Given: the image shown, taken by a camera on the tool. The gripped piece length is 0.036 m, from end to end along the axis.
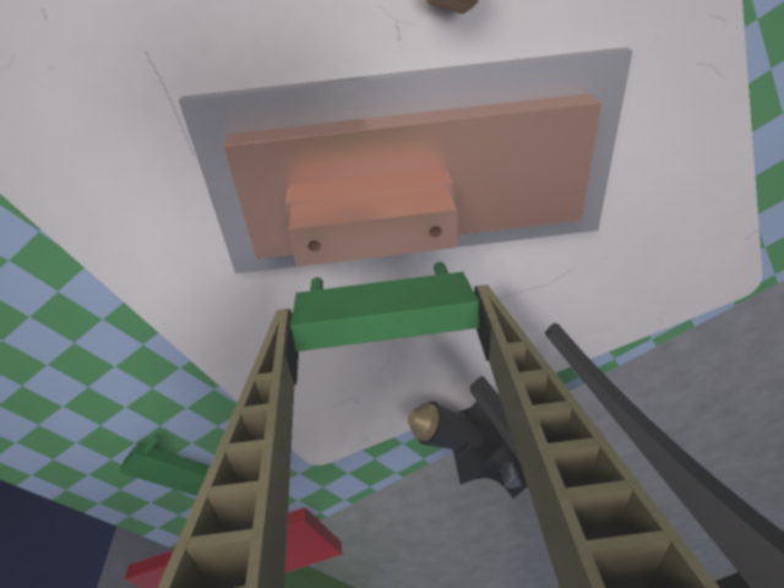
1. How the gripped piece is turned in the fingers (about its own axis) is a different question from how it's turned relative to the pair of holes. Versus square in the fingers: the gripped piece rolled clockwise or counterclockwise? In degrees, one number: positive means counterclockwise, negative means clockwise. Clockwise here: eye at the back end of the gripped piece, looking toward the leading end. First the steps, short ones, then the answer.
Across its leading end, its midline runs from (311, 282) to (445, 265)
Square in the fingers, that would run from (311, 282) to (445, 266)
So it's rolled about 0°
=> 0
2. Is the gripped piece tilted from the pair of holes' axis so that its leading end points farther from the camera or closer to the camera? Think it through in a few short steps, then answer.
Leading end at (378, 274)
30 mm back along its center line: (385, 316)
If it were straight, that would be at (385, 333)
The difference has a component of 15.3 px closer to the camera
At about 2.52 px/mm, that's 15.3 / 2.52 = 6.1 mm
Its back end leans asin(6.1 / 30) = 12° that way, so its leading end points farther from the camera
=> Farther
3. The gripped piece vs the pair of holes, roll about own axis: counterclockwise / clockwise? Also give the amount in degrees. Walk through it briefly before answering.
Across its leading end, its midline runs from (311, 282) to (445, 265)
Matched to the pair of holes, that would run from (311, 282) to (445, 265)
So it's rolled about 0°
=> 0°
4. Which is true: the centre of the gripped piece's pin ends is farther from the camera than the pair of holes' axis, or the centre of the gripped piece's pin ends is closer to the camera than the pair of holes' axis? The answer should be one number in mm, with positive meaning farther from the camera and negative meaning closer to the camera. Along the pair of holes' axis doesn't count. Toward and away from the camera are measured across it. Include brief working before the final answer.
Leading end at (378, 274), pair of holes at (375, 238)
Gap along the axis ≈ 8.8 mm
Pushed straight in, it lands at (376, 259)
Its miss has a component of 21.0 px farther from the camera
Scale that way ≈ 2.38 px/mm
Offset = 21.0 / 2.38 = 8.8 mm
=> 8.8
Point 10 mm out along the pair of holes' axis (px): (377, 255)
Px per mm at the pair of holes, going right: 2.9
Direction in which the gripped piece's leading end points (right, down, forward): [-0.09, -0.44, 0.89]
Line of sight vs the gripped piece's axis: 25°
